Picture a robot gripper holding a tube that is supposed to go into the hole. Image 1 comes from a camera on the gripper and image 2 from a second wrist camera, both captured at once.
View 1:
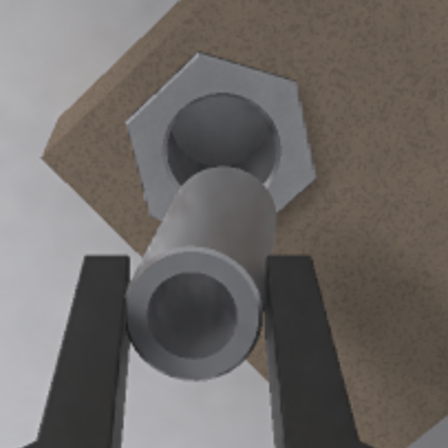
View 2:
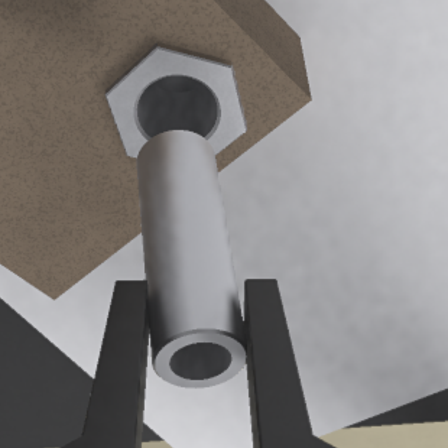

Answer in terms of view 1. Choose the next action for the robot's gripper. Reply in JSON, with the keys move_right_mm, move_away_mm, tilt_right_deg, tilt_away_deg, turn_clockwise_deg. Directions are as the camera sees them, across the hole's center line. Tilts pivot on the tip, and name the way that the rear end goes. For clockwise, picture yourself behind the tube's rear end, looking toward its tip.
{"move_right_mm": 0.4, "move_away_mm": -4.3, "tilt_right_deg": 5, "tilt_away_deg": 5, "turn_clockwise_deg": 0}
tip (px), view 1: (223, 219)
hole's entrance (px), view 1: (221, 151)
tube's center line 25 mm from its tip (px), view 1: (211, 258)
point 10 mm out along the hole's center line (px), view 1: (222, 166)
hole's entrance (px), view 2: (177, 113)
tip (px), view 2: (176, 162)
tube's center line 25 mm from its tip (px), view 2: (186, 245)
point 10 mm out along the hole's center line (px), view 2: (176, 137)
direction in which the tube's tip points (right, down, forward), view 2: [-0.08, -0.76, 0.64]
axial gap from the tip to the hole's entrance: 25.8 mm
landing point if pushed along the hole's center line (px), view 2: (177, 97)
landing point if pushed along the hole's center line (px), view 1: (221, 175)
